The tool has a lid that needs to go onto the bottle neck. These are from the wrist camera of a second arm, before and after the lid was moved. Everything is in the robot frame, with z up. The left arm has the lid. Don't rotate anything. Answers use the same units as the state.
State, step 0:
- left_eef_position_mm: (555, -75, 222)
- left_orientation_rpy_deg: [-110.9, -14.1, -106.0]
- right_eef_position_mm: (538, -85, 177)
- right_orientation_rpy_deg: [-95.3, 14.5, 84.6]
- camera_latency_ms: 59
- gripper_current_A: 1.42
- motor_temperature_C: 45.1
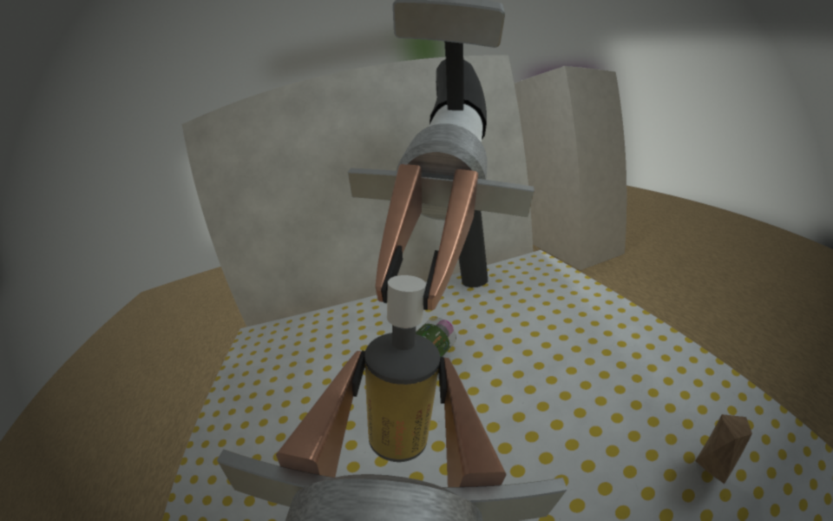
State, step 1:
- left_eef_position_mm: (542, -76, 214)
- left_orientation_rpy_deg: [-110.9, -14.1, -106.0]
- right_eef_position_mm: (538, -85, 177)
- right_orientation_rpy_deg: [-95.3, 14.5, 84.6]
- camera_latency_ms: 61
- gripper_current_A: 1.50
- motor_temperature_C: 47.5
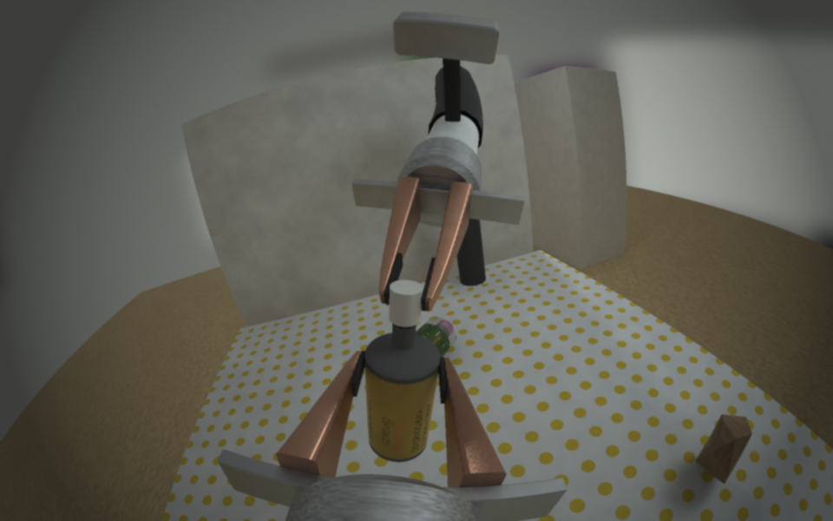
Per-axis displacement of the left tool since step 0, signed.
(-13, -1, -8)
